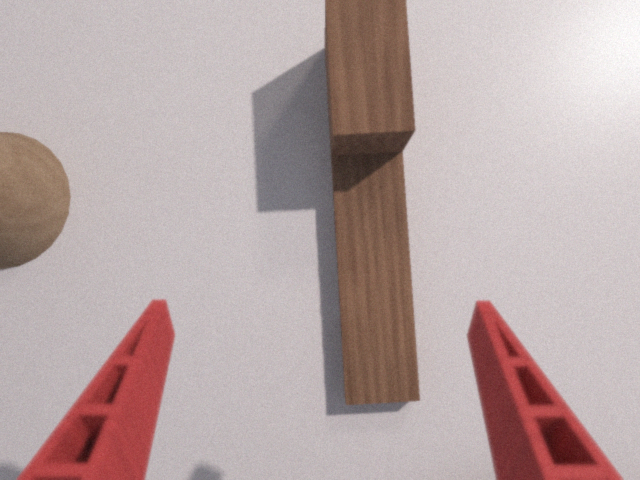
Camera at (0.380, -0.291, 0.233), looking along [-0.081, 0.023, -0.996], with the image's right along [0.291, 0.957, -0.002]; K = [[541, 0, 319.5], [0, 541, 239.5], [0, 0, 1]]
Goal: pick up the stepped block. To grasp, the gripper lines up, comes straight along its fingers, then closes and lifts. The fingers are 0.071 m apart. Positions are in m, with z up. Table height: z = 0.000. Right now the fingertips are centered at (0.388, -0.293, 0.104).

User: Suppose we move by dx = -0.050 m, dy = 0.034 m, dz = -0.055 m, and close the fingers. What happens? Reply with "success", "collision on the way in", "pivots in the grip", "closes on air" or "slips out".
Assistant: closes on air
